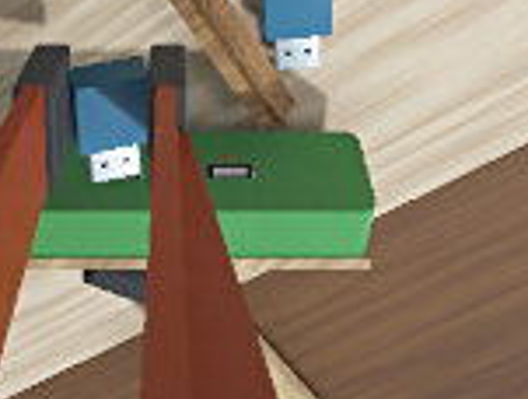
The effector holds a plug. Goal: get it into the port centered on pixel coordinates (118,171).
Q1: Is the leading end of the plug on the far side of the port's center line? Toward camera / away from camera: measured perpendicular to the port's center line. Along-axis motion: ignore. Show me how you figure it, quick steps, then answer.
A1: Leading end at (114,171), port at (118,171)
Gap along the axis ≈ 12.6 mm
Pushed straight in, it lands at (116,204)
Its miss has a component of 33.0 px towards the camera
Scale that way ≈ 2.8 px/mm
Offset = 33.0 / 2.8 = 11.8 mm
Answer: No
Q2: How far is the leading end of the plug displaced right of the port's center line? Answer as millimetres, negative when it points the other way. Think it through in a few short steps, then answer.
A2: Leading end at (114,171), port at (118,171)
Gap along the axis ≈ 12.6 mm
Pushed straight in, it lands at (116,204)
Its miss has a component of 3.7 px left
Scale that way ≈ 3.64 px/mm
Offset = 3.7 / 3.64 = 1.0 mm
Answer: -1.0
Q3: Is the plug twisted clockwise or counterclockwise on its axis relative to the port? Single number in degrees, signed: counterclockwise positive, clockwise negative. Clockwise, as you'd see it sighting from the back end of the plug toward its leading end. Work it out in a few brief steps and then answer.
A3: Across its leading end, its midline runs from (91,176) to (136,167)
Matched to the port, that would run from (91,171) to (137,171)
So it's rolled about 16° counterclockwise
Answer: 16
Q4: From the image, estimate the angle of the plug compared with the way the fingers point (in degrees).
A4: 70
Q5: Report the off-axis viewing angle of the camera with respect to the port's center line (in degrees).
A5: 43
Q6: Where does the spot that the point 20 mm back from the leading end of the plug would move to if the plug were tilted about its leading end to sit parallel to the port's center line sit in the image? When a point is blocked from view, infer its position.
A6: (111,115)
